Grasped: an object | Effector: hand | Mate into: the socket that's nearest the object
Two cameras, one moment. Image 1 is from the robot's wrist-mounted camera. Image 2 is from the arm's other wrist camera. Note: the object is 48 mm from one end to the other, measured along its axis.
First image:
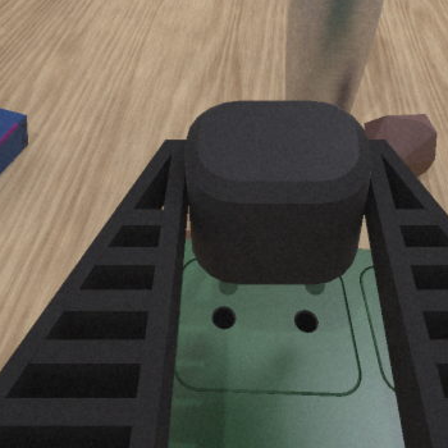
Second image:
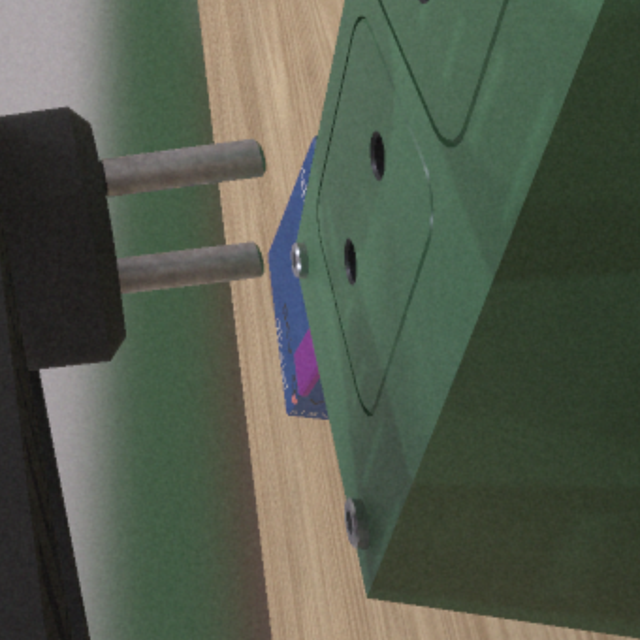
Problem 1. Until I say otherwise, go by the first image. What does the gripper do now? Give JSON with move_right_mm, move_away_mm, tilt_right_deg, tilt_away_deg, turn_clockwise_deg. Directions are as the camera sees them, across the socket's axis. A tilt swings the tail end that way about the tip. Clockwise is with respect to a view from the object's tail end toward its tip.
{"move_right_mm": -0.2, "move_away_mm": 1.0, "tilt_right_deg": 4, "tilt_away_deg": 11, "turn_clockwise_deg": -1}

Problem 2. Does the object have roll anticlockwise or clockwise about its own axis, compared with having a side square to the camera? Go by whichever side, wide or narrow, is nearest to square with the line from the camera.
anticlockwise
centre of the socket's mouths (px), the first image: [265, 319]
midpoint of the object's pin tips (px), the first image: [271, 286]
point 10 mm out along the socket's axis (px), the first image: [270, 288]
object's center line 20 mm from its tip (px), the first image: [273, 231]
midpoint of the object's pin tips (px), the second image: [261, 210]
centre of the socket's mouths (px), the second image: [363, 211]
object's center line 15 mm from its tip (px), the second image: [138, 226]
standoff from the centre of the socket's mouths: 11.9 mm
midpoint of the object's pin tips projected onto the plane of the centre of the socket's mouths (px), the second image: [365, 217]
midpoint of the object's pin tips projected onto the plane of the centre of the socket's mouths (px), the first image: [265, 323]

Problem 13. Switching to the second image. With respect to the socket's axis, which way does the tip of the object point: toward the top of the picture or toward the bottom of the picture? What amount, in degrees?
11° up

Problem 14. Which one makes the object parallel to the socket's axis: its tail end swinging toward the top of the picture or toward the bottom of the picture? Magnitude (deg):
11° up
